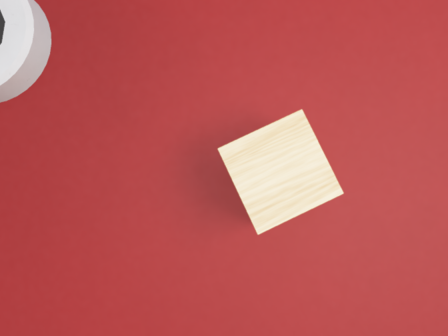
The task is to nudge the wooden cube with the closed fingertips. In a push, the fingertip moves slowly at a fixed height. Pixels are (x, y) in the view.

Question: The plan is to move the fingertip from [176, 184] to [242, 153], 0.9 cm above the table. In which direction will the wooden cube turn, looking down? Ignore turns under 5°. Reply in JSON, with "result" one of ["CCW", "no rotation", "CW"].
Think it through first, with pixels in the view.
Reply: In the view, it goes mostly right.
The center of mass is at [277, 173].
The push's line passes above the center of mass.
Pushing right, above the center of mass, turns it clockwise.
Answer: {"result": "CW"}
